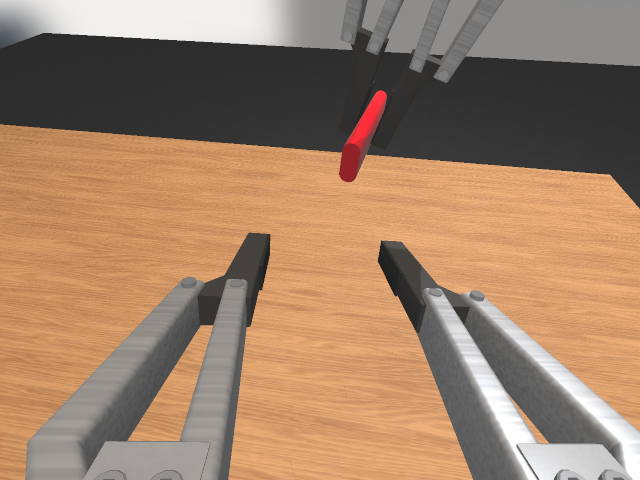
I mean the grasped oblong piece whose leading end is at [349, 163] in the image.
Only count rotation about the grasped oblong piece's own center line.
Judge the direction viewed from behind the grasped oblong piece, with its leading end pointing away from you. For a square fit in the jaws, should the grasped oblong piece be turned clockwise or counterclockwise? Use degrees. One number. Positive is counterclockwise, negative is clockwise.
+12
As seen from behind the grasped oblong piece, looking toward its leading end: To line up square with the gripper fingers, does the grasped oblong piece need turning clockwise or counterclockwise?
Counterclockwise
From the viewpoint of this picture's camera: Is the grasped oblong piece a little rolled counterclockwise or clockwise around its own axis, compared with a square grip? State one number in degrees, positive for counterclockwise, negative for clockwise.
+12
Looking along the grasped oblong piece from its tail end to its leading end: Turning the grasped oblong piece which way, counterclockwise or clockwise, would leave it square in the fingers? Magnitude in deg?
Counterclockwise, 12°
